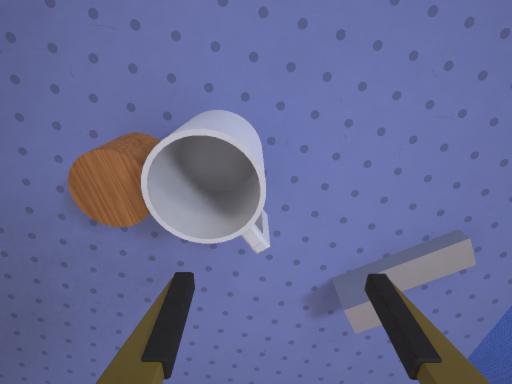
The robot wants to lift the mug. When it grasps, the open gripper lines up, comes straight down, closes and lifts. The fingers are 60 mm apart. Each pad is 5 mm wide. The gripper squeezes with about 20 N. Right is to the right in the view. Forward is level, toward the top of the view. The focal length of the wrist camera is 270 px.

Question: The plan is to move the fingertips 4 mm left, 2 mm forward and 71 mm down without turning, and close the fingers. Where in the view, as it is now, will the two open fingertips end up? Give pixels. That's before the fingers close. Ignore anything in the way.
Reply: [212, 191] and [314, 192]

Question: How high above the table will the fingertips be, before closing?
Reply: 88 mm

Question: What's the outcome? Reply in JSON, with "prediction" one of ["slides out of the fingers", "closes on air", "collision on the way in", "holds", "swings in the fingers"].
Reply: {"prediction": "closes on air"}
